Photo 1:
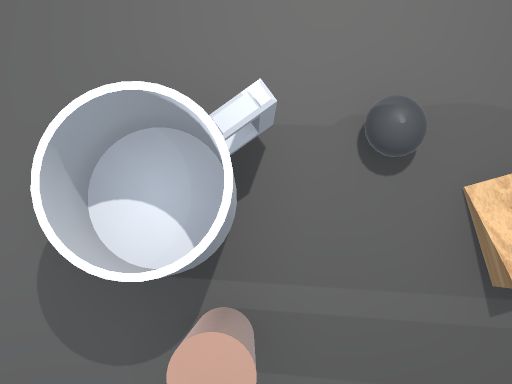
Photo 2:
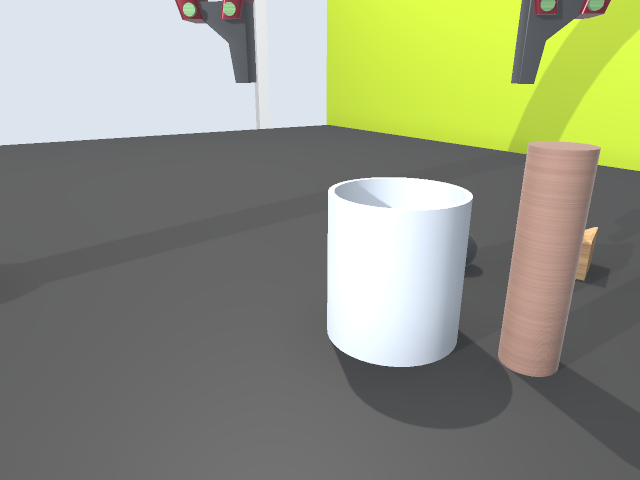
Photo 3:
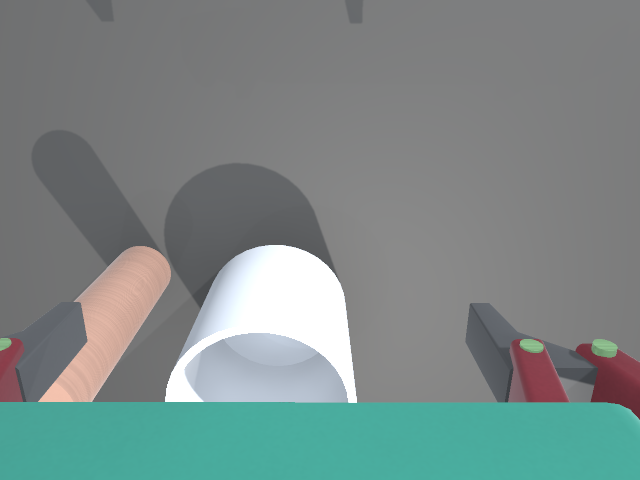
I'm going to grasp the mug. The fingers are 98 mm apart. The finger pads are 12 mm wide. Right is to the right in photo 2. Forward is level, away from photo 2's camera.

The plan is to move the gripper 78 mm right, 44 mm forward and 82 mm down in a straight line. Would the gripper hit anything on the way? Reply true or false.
true
